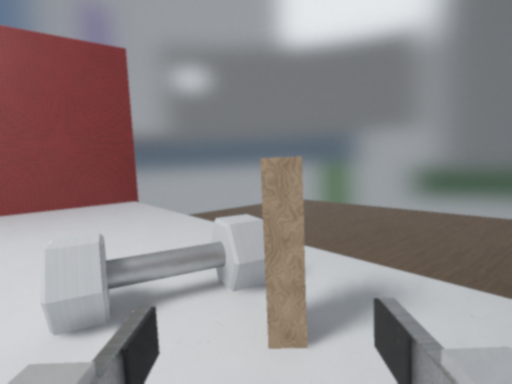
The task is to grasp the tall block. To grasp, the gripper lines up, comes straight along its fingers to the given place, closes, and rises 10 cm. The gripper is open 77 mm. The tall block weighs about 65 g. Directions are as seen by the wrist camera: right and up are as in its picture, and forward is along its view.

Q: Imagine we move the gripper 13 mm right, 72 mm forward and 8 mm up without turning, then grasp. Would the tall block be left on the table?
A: Yes.

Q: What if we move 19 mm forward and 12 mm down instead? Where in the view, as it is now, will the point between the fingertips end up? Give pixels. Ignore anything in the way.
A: [263, 335]

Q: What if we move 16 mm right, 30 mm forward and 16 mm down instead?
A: [297, 332]

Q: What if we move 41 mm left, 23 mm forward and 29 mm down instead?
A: [168, 369]

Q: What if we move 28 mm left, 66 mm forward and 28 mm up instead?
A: [214, 226]

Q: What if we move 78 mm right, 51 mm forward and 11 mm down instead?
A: [409, 303]

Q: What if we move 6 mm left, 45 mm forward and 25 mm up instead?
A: [251, 238]
